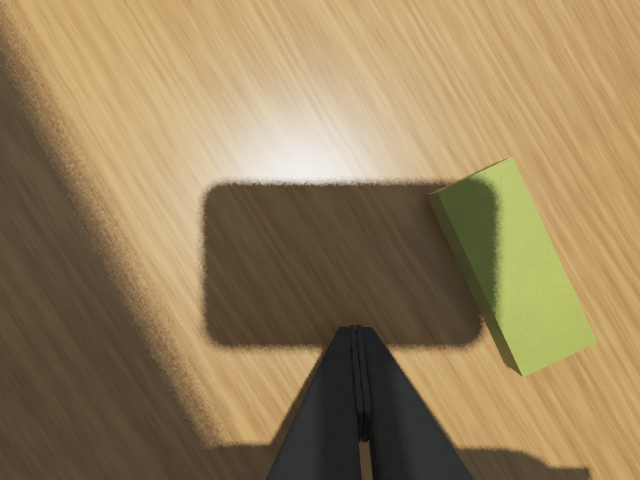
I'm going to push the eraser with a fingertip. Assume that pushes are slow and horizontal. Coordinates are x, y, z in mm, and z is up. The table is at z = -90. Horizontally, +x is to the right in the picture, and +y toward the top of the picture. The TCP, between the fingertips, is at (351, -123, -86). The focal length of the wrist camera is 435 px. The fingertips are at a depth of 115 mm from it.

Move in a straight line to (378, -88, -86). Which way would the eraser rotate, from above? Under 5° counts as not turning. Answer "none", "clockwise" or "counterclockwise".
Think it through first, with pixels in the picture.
The push goes from (354, 338) to (457, 207).
In the picture, it goes mostly up.
The center of mass is at (508, 265).
The push's line passes left of the center of mass.
Pushing up, left of the center of mass, turns it clockwise.
Answer: clockwise

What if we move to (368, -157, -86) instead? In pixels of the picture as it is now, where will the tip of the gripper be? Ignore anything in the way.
(418, 464)

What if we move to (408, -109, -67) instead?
(621, 298)
